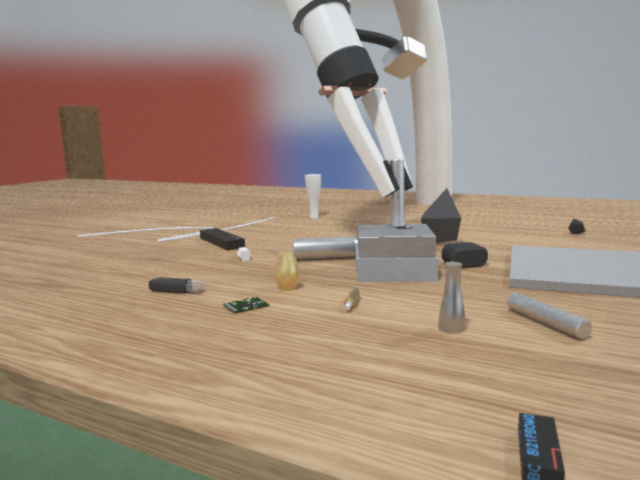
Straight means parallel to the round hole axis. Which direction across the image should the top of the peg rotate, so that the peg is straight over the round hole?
Right
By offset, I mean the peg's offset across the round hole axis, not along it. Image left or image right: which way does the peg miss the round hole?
Image left
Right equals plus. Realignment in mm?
6.7 mm
